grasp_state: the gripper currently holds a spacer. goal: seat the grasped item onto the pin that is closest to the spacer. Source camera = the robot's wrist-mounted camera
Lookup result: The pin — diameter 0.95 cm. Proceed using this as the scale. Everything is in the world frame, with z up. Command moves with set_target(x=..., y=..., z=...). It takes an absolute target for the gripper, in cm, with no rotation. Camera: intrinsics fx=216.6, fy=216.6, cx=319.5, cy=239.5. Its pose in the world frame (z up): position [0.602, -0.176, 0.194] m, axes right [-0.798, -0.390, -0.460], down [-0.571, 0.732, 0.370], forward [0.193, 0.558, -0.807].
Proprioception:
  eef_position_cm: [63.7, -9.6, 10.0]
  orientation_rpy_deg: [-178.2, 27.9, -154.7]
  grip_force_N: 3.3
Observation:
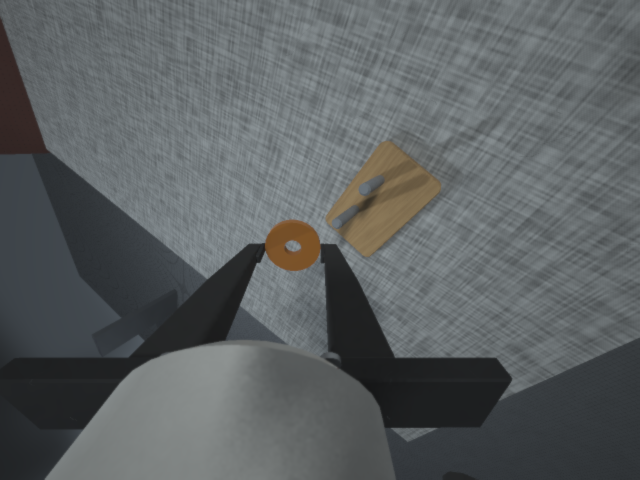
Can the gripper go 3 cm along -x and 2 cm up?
set_target(x=60.7, y=-9.6, z=12.0)

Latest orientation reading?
[-178.2, 27.9, -154.7]

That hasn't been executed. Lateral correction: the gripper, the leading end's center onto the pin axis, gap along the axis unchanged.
set_target(x=63.3, y=-8.9, z=10.0)
